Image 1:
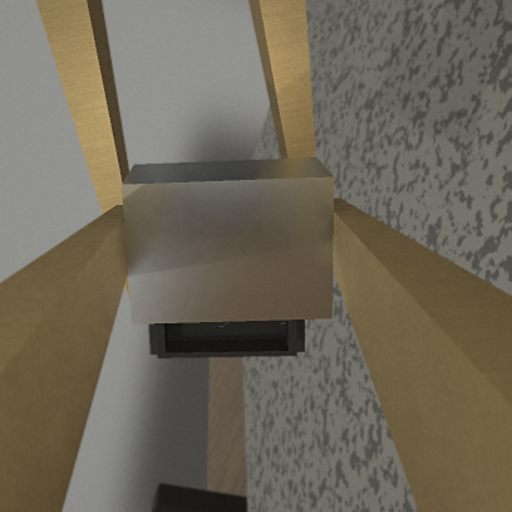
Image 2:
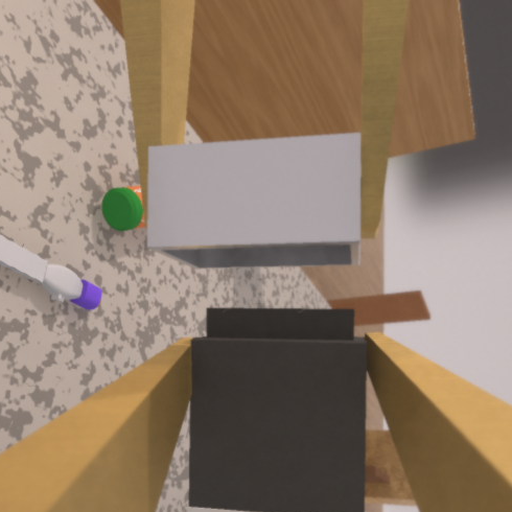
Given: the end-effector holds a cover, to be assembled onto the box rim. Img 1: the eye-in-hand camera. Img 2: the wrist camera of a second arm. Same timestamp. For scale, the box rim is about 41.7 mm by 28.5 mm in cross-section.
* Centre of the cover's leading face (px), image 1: (226, 223)
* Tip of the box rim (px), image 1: (225, 312)
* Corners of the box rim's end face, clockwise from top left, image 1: (152, 268), (296, 264), (297, 356), (157, 358)
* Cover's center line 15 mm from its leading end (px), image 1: (228, 241)
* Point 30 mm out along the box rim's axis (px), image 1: (225, 361)
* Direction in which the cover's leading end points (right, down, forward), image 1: [0.03, -0.24, 0.97]
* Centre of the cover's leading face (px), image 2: (264, 257)
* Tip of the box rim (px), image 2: (285, 309)
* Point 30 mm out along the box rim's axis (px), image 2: (286, 211)
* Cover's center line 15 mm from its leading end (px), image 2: (264, 198)
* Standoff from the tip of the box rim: 12.1 mm
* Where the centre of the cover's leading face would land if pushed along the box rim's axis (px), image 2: (263, 306)
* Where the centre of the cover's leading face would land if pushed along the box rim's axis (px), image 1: (226, 212)
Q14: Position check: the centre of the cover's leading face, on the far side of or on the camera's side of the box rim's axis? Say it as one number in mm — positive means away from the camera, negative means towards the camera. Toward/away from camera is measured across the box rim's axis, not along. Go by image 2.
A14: -29.6
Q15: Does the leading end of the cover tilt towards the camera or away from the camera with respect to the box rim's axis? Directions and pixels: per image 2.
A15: Towards
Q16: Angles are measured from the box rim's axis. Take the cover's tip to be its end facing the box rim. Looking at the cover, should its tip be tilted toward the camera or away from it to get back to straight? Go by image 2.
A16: away
